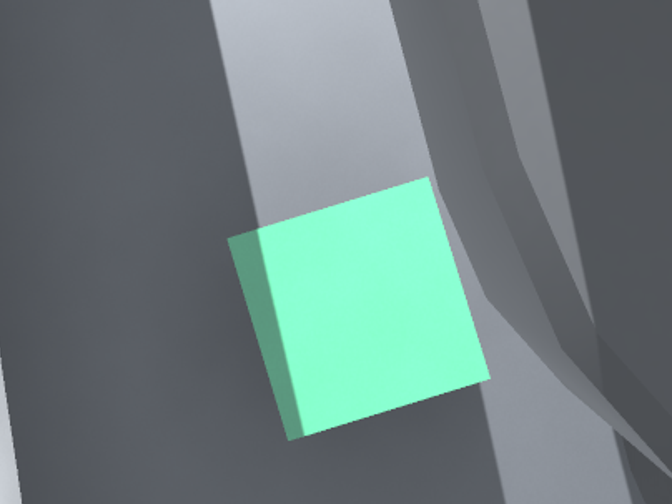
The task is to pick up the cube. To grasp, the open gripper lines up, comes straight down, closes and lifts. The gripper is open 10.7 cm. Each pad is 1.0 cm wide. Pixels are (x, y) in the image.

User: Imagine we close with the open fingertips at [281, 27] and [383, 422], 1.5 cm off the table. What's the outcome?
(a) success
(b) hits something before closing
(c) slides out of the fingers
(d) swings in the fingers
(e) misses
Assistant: a
